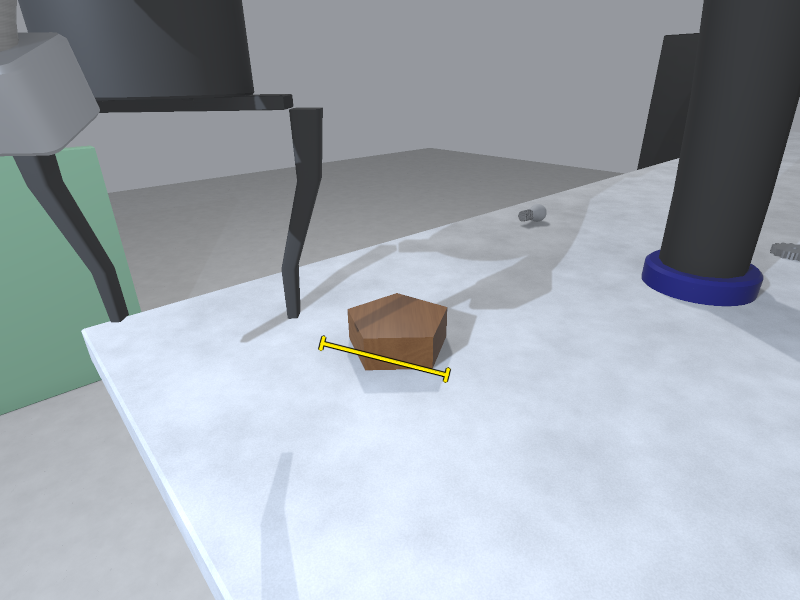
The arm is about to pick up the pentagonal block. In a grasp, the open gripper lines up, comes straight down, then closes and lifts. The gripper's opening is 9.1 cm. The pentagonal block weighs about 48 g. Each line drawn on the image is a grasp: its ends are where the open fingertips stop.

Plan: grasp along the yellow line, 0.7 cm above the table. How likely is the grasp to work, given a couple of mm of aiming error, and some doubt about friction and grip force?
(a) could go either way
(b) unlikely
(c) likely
b
